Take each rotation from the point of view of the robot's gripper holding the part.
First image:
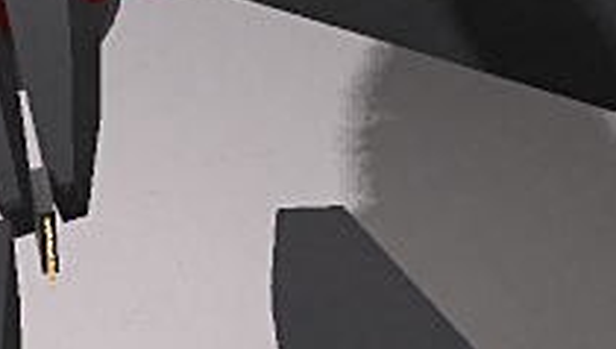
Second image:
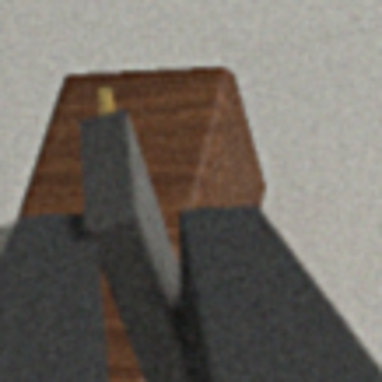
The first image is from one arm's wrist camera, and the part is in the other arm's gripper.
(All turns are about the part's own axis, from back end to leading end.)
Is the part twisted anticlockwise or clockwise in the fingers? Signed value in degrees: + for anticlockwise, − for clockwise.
15
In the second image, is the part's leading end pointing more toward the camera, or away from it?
Away
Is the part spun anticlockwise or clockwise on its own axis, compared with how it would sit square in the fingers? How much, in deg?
15 degrees anticlockwise
